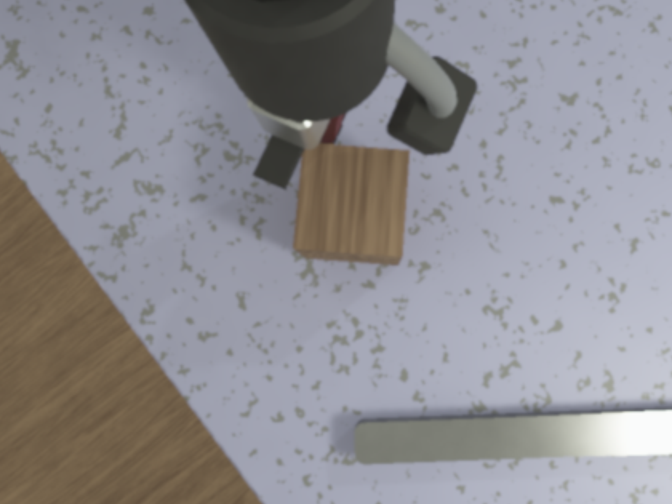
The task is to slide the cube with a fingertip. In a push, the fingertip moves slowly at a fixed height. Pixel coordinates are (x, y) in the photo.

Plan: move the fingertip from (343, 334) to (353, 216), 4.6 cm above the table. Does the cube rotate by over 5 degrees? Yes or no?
No
